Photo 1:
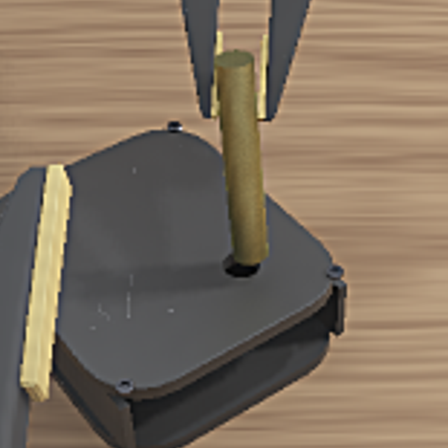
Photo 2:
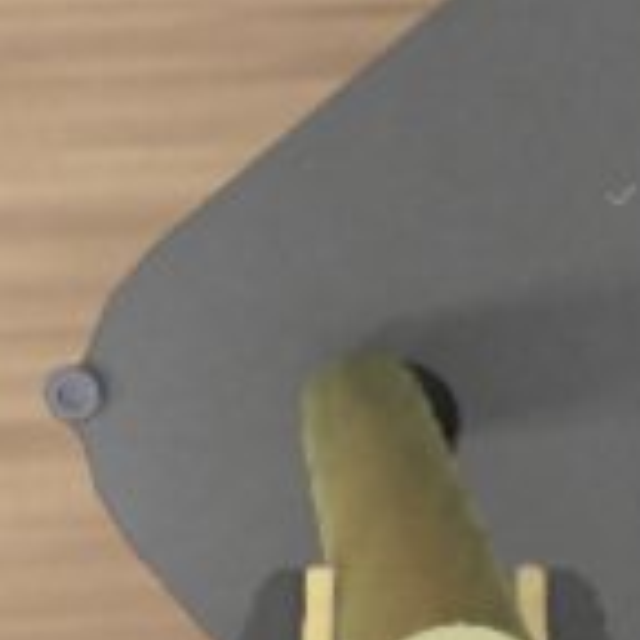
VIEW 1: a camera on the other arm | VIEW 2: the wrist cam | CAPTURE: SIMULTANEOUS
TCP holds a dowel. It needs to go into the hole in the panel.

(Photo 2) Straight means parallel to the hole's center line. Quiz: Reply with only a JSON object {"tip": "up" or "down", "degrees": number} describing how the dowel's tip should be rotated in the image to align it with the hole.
{"tip": "down", "degrees": 7.2}
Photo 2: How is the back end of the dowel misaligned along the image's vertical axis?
Tilted down
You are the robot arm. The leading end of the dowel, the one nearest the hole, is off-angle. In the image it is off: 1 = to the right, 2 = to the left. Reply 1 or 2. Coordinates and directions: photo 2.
2
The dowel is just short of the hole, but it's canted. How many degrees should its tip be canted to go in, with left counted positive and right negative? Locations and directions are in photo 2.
-3.8°
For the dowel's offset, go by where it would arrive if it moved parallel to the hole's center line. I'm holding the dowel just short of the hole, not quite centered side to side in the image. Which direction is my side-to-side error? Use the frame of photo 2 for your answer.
Leftward.
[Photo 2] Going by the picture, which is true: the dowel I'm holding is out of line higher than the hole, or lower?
higher
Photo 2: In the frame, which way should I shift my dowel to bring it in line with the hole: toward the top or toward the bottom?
bottom
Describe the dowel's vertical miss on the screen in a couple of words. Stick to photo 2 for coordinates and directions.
Too far up
